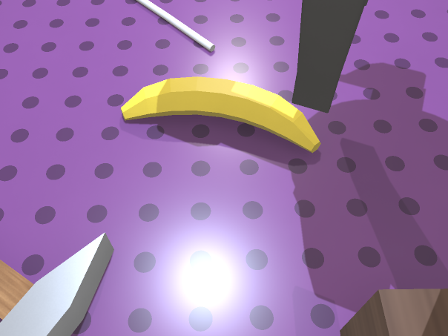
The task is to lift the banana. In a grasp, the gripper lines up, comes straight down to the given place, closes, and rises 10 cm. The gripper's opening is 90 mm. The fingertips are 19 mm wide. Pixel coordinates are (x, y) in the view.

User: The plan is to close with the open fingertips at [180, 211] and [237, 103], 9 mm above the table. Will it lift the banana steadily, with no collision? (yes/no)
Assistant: no
